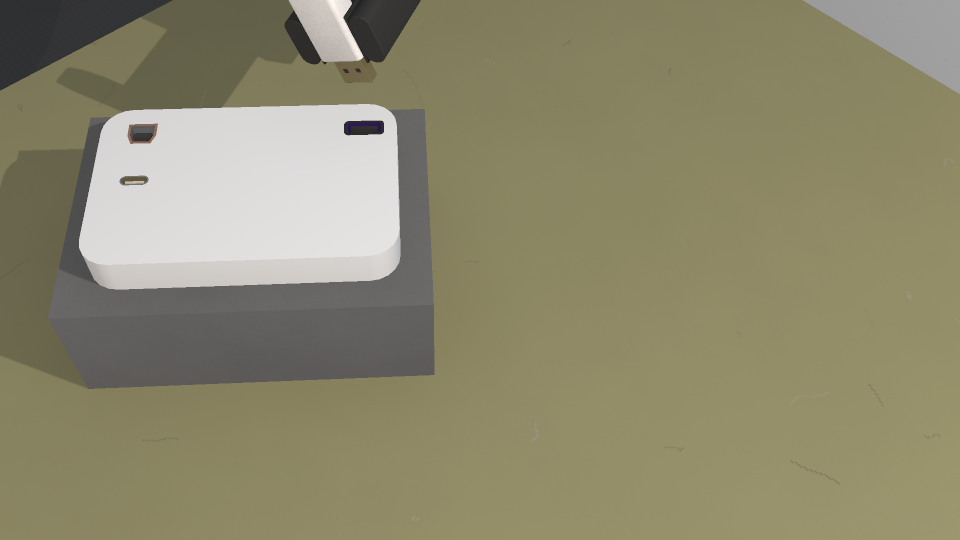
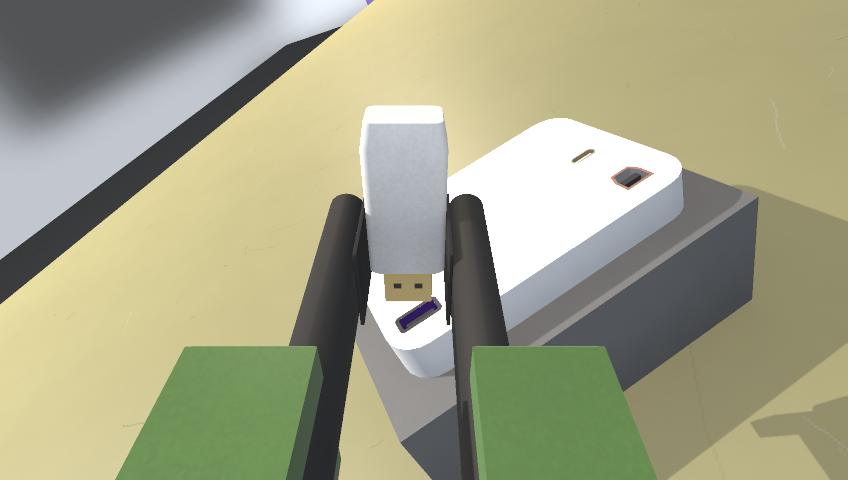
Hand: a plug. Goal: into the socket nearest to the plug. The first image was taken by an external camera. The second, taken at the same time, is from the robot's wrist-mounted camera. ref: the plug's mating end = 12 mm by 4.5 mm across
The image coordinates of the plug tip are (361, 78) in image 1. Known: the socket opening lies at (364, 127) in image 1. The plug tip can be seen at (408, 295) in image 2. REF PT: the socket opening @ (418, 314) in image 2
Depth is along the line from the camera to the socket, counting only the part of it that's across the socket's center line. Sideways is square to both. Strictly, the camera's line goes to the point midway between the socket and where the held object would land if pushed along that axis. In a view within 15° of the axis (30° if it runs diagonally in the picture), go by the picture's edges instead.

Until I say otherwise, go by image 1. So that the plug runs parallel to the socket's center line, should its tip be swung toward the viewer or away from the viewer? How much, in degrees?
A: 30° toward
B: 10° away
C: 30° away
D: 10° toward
B

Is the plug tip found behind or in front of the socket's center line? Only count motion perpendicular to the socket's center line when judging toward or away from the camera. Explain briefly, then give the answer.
Image 1: tip at (361, 78), socket at (364, 127)
Image 2: tip at (408, 295), socket at (418, 314)
Let g be the gap along the axis, d the offset away from image 1's camera, and s the offset to the right in image 1
s ≈ 0.5 mm
In image 1 it looks 17.4 mm out along the axis: 0.69 g + 0.72 d = 17.4
In image 2 it looks 5.4 mm out along the axis: 0.73 g - 0.68 d - 0.06 s = 5.4
Solving: g = 15.8 mm, d = 9.0 mm
Final answer: Behind

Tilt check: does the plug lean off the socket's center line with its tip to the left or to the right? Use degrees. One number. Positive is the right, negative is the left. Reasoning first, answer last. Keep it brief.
Tip at (361, 78)
30 mm back along its center line: (325, 10)
If it were straight, that would be at (355, 13)
The difference has a component of 30.3 px to the left
At about 2.98 px/mm, that's 30.3 / 2.98 = 10.2 mm
Its top leans asin(10.2 / 30) = 20° that way, so its tip points to the right
Final answer: +20

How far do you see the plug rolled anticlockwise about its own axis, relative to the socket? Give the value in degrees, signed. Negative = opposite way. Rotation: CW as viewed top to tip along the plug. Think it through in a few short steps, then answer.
Across its tip, its midline runs from (347, 79) to (375, 78)
Matched to the socket, that would run from (346, 83) to (376, 73)
So it's rolled about 25° clockwise
Final answer: -25
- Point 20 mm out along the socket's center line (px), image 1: (360, 88)
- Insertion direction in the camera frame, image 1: [-0.02, 0.58, 0.81]
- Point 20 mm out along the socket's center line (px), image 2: (390, 268)
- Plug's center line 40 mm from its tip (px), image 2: (404, 158)
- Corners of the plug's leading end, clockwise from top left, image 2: (386, 290), (431, 290), (431, 302), (385, 302)
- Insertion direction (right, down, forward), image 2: [0.37, 0.72, 0.58]
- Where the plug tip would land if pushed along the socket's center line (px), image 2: (430, 332)
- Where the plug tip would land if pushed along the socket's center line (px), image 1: (363, 110)
